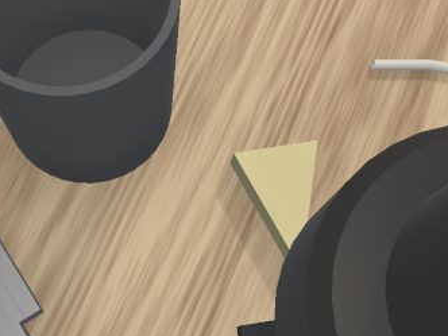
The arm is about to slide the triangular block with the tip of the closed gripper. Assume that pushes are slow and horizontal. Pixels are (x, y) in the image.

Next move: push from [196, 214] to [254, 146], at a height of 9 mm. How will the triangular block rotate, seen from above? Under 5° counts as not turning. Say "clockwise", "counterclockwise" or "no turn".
clockwise
